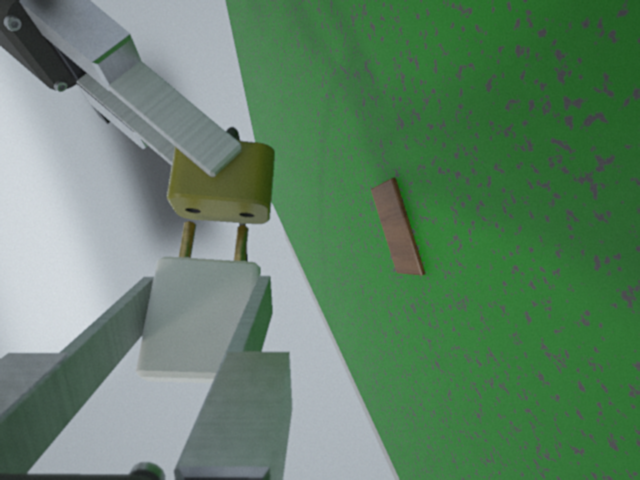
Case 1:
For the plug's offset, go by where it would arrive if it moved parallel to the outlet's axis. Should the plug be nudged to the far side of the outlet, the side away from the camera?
No

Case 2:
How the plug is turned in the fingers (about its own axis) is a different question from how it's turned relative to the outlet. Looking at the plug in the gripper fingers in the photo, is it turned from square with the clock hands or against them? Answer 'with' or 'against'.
with

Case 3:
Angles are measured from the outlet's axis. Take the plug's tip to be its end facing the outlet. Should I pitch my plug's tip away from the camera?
No.
